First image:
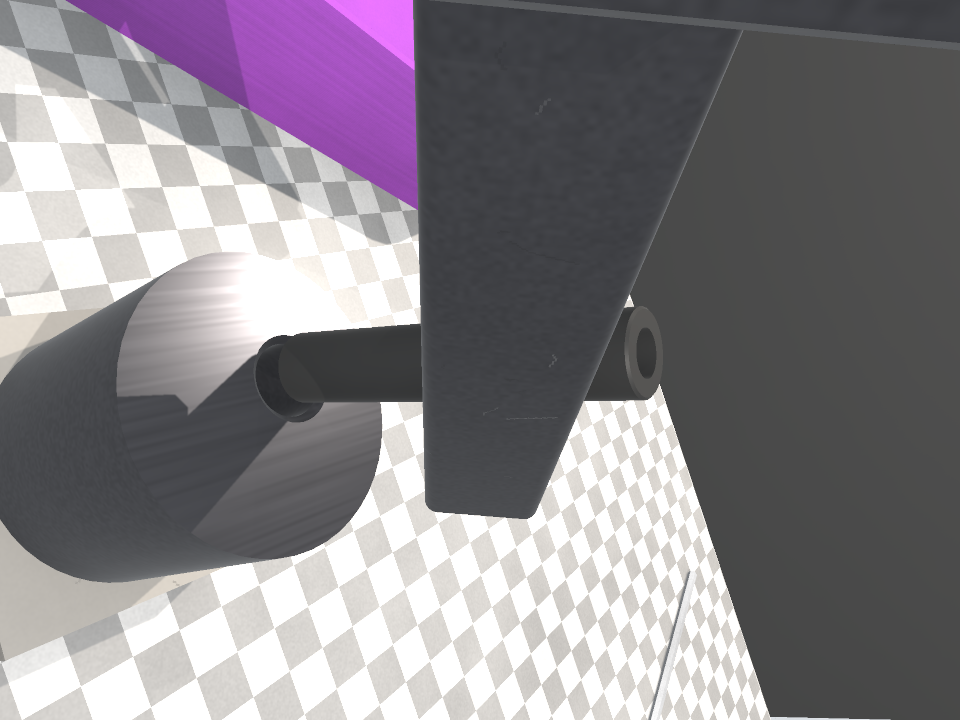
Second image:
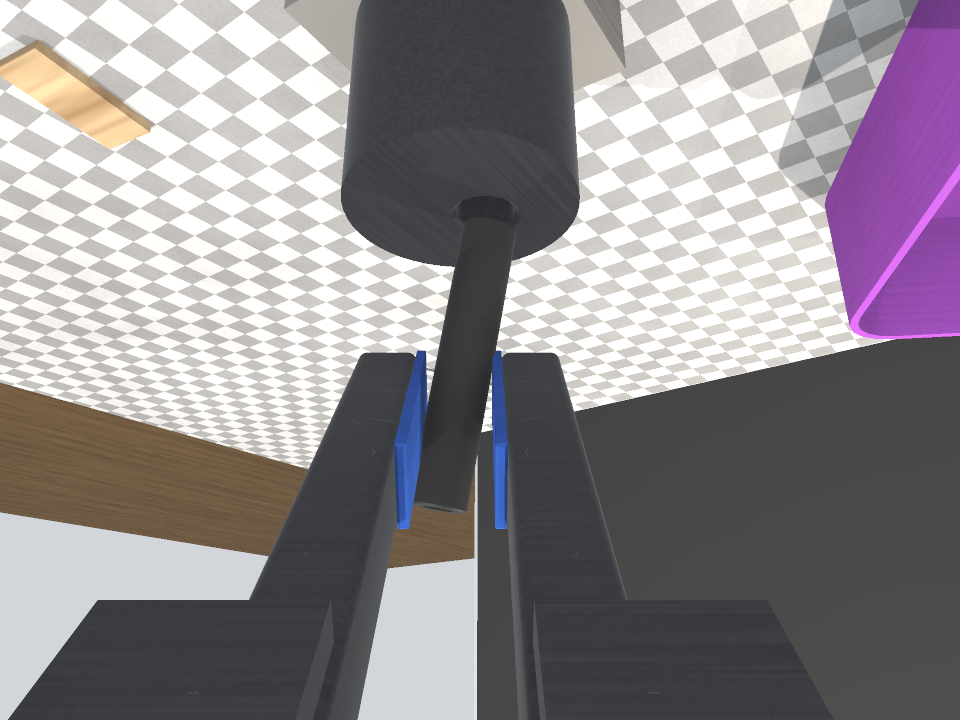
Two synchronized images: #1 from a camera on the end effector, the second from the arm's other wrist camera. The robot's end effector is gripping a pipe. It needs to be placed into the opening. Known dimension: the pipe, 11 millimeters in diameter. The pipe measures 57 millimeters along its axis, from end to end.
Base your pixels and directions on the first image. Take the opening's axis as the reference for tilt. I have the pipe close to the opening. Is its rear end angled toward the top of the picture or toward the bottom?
Bottom

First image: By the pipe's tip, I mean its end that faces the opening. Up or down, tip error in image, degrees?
Up 12°

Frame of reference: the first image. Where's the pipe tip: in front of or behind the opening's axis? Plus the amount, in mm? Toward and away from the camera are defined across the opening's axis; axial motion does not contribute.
Behind, 0.3 mm

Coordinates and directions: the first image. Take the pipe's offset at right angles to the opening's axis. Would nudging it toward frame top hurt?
Yes

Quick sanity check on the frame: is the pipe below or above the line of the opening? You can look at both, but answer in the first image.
Above
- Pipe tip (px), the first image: (305, 367)
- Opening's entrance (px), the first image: (291, 378)
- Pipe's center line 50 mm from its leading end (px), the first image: (593, 355)
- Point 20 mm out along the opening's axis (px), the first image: (378, 346)
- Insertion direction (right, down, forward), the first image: [-0.77, 0.24, 0.58]
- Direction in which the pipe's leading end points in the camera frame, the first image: [-0.83, 0.04, 0.56]
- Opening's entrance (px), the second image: (485, 216)
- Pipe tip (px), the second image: (489, 230)
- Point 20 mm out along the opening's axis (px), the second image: (485, 302)
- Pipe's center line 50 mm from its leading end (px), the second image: (444, 472)
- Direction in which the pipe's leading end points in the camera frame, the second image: [0.17, -0.95, 0.26]
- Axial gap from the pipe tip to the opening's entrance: 3.6 mm
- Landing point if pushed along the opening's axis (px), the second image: (489, 215)
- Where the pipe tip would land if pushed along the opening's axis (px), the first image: (291, 372)

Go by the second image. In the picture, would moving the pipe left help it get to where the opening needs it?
Yes

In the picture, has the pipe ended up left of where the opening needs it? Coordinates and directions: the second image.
No

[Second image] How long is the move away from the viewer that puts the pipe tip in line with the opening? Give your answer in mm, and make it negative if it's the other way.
0.3
